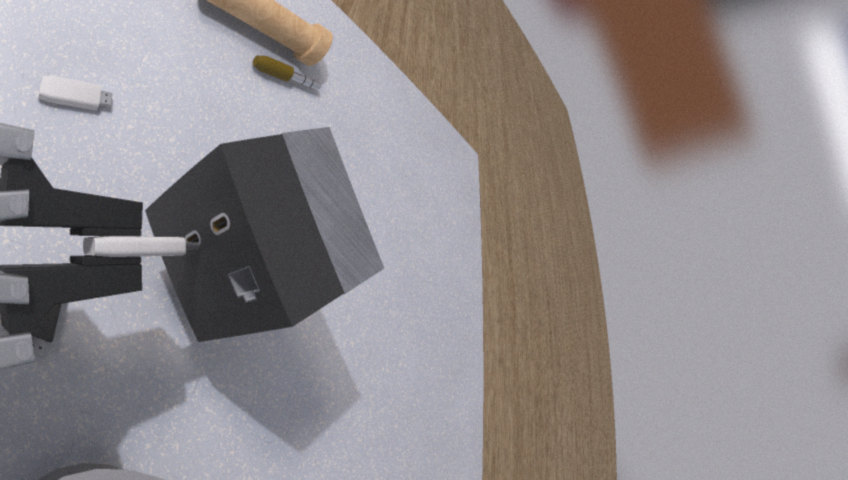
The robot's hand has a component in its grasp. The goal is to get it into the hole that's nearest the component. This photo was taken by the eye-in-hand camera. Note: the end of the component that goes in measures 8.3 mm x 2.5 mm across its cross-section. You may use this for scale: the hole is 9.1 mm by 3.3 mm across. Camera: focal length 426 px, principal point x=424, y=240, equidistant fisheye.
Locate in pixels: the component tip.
x=193, y=246
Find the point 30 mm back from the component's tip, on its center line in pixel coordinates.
x=115, y=246
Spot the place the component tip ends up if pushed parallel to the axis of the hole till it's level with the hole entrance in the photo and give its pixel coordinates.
x=194, y=245
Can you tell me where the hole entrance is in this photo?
x=192, y=240
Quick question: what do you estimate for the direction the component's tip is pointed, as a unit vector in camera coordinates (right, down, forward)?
[0.41, 0.01, 0.91]
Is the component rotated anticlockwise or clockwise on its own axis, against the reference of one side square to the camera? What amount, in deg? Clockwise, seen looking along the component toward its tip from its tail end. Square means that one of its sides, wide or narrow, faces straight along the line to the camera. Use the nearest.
clockwise, 2°
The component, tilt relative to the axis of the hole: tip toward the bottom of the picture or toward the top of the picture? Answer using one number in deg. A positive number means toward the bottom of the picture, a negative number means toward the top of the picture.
16
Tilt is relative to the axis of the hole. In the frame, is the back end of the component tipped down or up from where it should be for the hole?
up
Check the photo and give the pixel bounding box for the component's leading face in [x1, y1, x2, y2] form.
[186, 242, 200, 249]
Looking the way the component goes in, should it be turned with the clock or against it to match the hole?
Against it
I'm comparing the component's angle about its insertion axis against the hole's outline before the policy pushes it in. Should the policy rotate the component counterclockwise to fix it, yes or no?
Yes.
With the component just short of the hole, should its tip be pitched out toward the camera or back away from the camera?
Out toward the camera
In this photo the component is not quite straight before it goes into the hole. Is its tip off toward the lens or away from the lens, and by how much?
Away from the lens, 7°
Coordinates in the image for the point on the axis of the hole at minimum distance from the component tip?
x=191, y=240
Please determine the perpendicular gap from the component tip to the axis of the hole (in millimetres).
1.9 mm
